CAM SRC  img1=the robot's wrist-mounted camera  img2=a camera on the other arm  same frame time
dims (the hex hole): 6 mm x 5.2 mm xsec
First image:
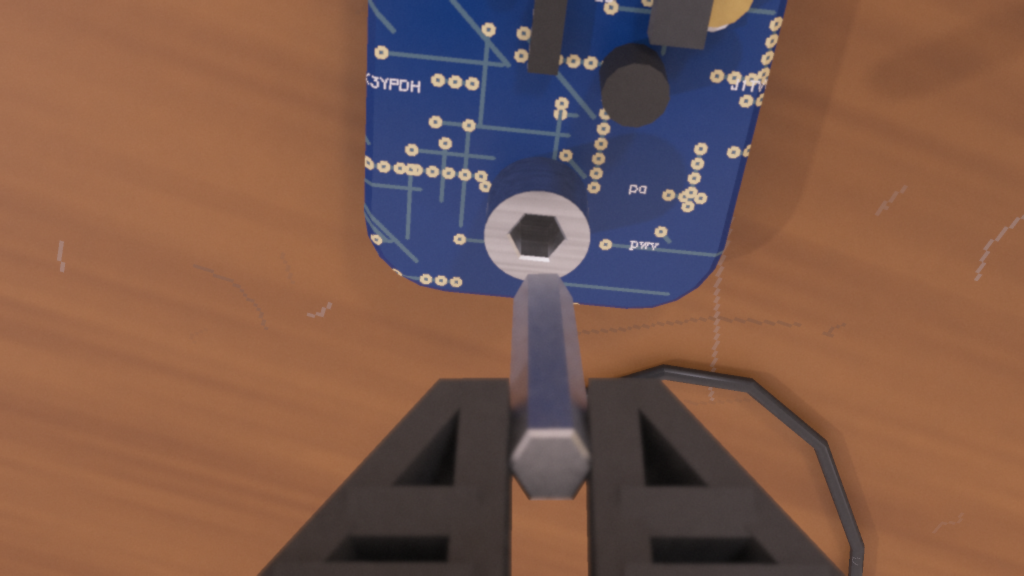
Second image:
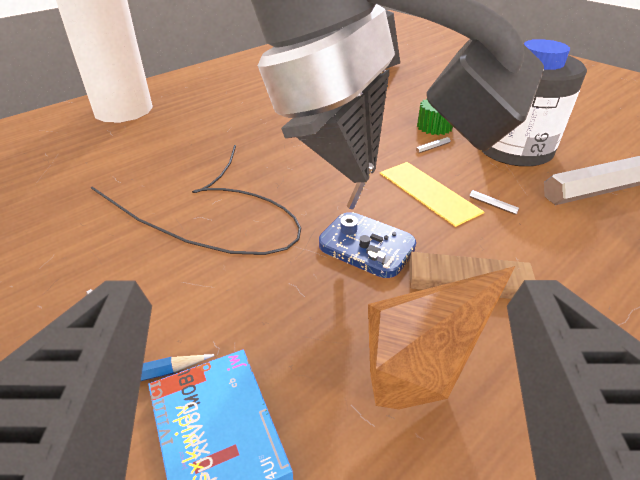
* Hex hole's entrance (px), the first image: (537, 237)
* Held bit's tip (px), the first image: (542, 297)
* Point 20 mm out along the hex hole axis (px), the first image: (535, 352)
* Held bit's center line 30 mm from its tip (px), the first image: (549, 427)
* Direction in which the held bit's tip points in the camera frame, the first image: [0.01, -0.29, 0.96]
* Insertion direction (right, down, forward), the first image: [0.03, -0.56, 0.83]
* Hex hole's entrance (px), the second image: (349, 220)
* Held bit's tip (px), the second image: (350, 206)
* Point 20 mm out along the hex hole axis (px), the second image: (350, 196)
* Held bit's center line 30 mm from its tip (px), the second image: (366, 172)
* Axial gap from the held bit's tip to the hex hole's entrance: 1.20 cm
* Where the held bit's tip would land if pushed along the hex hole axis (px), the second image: (349, 221)
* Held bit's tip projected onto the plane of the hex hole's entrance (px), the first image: (543, 233)
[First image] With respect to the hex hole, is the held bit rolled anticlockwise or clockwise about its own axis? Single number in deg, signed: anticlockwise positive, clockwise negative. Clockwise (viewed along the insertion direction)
7
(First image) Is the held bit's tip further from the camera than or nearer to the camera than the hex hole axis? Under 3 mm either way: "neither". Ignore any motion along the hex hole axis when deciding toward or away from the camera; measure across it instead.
neither
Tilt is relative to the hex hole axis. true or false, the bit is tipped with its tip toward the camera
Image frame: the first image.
false
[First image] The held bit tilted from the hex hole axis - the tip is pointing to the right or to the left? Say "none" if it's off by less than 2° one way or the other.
none
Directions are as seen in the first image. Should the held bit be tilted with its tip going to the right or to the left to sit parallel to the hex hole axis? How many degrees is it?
Right, 1°
